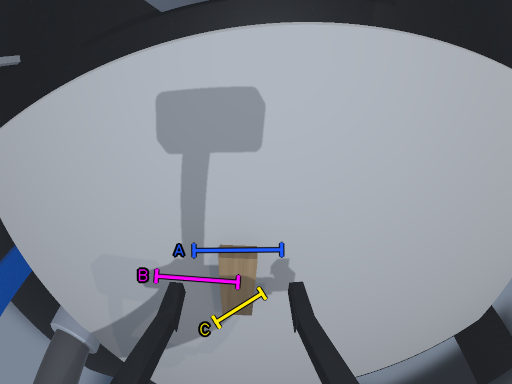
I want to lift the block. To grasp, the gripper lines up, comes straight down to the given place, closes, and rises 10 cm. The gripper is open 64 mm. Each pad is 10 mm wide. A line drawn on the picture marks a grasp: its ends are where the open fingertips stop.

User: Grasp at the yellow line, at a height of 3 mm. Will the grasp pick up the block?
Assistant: No
